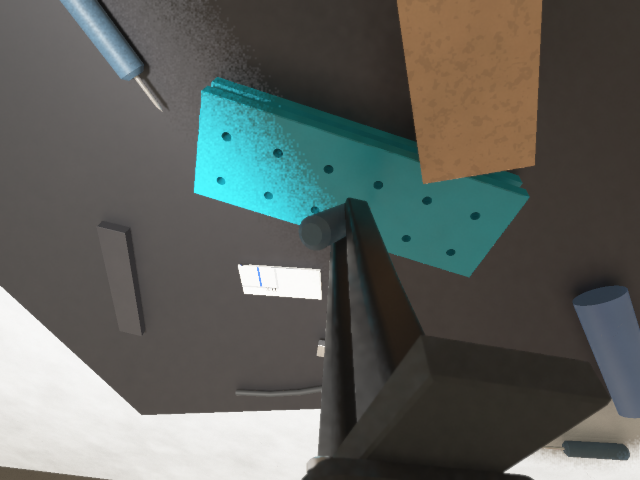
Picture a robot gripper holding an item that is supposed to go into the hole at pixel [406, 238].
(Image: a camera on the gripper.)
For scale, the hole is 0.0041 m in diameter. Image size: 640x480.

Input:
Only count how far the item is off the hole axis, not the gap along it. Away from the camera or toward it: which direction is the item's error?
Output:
Toward the camera.
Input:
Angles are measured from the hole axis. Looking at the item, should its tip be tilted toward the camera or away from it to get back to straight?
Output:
toward
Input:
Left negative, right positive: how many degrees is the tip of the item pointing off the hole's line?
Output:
15°
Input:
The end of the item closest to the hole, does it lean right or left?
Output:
It leans right.
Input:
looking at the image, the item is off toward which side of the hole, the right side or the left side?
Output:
the left side
